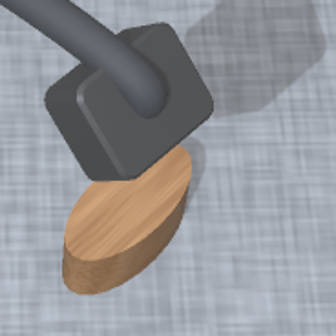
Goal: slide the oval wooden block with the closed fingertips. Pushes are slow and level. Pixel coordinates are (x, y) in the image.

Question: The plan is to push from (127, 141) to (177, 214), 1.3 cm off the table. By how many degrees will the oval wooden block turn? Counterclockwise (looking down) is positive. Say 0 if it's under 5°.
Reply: -42
